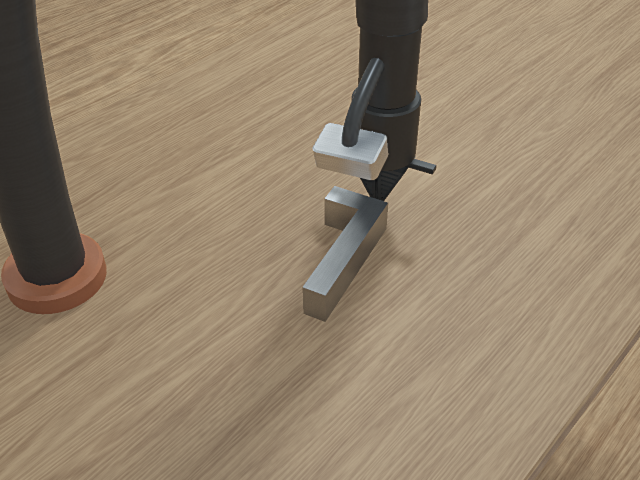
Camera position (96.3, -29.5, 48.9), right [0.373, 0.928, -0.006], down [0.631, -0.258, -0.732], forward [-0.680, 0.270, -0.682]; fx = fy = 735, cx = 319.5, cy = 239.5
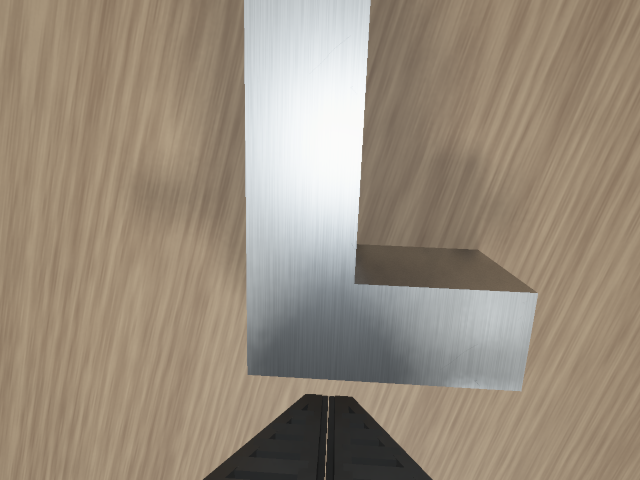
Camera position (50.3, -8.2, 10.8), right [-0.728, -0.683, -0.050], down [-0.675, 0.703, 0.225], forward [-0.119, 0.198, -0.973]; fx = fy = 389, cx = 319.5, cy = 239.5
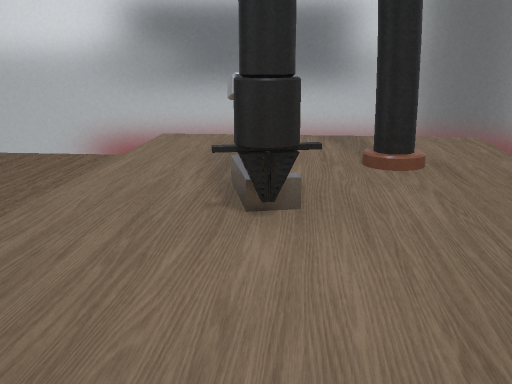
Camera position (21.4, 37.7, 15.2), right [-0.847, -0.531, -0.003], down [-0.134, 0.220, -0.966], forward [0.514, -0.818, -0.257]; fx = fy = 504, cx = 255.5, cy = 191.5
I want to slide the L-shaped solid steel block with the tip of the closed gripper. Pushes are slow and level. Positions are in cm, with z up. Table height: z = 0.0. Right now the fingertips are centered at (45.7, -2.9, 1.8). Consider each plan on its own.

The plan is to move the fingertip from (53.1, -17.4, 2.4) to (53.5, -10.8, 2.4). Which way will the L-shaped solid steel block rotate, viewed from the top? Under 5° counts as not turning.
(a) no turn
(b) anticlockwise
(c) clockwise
b

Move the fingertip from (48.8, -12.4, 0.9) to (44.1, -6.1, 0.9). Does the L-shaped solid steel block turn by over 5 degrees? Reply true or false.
true

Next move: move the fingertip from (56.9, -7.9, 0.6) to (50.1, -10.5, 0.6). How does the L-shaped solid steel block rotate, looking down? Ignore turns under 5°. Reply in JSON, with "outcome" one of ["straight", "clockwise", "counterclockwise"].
{"outcome": "clockwise"}

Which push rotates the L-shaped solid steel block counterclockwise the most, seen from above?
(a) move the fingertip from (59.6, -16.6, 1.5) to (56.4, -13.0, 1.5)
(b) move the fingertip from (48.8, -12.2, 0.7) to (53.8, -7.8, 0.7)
(b)

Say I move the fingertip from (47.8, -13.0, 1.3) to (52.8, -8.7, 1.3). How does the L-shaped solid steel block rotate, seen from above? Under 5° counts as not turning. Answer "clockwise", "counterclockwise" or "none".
counterclockwise

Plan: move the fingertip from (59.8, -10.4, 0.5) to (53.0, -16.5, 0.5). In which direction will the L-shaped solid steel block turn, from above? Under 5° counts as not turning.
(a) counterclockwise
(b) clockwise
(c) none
b

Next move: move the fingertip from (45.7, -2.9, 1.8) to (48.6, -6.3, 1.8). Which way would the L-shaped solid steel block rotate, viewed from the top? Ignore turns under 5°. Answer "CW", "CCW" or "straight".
straight

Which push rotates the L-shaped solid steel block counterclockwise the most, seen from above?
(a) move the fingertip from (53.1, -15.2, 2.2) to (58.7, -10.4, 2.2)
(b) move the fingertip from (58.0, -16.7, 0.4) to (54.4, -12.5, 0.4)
(a)

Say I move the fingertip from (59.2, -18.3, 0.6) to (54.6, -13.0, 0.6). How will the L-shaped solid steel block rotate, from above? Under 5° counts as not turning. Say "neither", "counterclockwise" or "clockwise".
neither

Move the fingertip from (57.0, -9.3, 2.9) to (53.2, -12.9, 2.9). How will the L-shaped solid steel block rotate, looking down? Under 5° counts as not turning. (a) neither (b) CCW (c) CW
c

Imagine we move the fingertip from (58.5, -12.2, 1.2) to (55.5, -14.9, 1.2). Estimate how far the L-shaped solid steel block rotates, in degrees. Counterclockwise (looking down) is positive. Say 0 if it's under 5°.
-22
